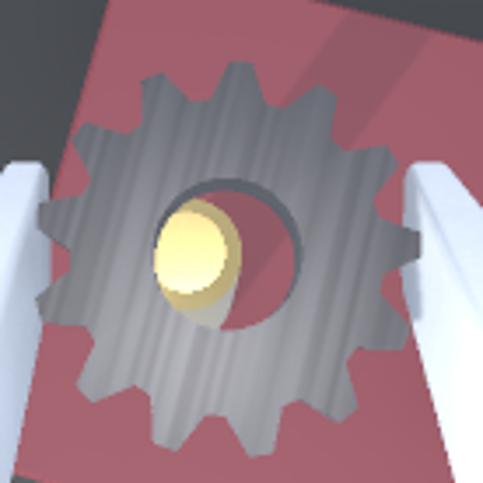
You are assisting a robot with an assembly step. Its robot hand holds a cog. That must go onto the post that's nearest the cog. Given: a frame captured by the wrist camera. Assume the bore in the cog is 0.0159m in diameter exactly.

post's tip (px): (186, 251)
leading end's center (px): (225, 260)
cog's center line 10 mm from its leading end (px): (226, 254)
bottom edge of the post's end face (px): (186, 291)
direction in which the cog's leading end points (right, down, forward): [0.00, 0.24, 0.97]
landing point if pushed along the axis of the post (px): (223, 269)
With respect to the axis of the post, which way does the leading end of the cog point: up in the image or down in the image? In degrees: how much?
3° up
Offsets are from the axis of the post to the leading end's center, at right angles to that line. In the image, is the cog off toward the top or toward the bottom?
Bottom
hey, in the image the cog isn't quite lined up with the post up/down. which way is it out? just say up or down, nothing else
down
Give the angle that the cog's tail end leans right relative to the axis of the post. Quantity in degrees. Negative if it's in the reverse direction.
0
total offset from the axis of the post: 5.0 mm
